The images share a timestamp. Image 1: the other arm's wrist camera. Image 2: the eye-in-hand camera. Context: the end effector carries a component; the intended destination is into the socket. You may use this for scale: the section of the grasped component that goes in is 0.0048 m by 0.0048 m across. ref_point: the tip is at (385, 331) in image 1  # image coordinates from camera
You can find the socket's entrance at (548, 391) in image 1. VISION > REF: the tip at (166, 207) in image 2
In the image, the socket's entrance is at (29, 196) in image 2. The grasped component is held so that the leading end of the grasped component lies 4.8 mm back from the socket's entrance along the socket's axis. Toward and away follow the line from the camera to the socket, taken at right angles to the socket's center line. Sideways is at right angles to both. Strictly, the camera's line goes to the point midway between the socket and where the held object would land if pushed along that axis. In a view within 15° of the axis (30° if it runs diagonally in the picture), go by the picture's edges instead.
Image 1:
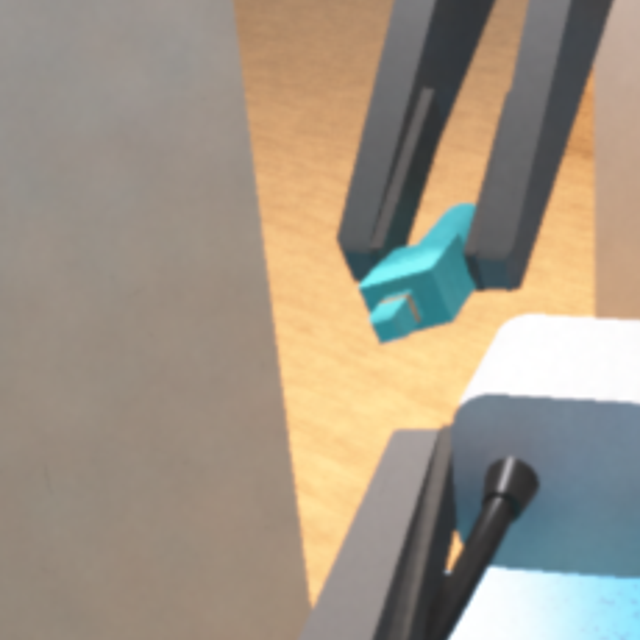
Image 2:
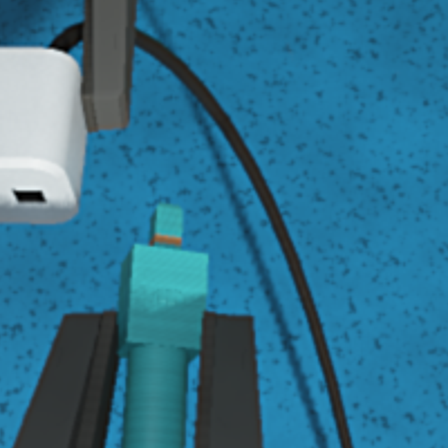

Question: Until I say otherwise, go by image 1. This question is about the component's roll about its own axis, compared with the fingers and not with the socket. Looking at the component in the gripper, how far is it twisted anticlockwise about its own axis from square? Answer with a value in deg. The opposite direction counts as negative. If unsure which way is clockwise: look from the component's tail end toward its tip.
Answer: -19
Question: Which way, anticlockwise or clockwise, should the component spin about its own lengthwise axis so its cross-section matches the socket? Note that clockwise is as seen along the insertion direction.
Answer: anticlockwise
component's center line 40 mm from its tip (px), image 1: (455, 240)
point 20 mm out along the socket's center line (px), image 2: (15, 298)
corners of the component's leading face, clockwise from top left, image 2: (160, 202), (179, 205), (173, 213), (155, 210)
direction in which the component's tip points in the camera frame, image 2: [0.00, -0.88, 0.47]
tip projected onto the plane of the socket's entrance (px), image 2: (168, 184)
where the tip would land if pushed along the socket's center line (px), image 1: (374, 344)
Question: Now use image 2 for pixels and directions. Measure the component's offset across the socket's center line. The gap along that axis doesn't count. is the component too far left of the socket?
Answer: no
